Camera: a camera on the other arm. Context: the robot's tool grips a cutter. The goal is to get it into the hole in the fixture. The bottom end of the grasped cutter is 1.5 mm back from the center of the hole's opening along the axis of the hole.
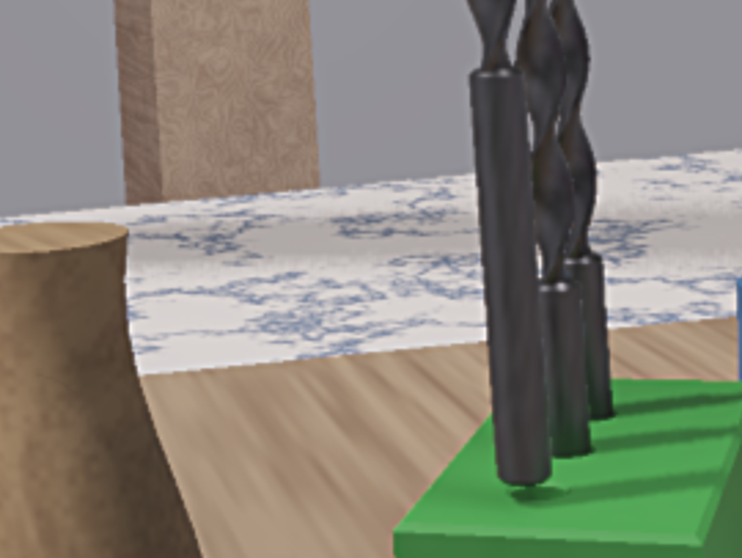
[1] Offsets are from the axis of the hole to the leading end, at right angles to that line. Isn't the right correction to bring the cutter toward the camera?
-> No
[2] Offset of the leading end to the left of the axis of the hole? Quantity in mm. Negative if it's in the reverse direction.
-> 1
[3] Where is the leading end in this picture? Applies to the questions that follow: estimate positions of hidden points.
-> (524, 480)
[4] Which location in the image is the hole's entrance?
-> (538, 490)
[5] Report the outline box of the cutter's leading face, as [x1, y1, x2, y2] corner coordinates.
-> [502, 473, 547, 486]
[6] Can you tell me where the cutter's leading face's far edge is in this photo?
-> (524, 473)
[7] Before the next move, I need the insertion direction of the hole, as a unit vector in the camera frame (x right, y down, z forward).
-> [0.06, 1.00, -0.02]
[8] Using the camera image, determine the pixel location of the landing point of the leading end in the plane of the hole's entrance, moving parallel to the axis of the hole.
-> (526, 501)
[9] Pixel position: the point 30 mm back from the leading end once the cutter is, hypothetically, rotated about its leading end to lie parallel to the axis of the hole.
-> (498, 69)
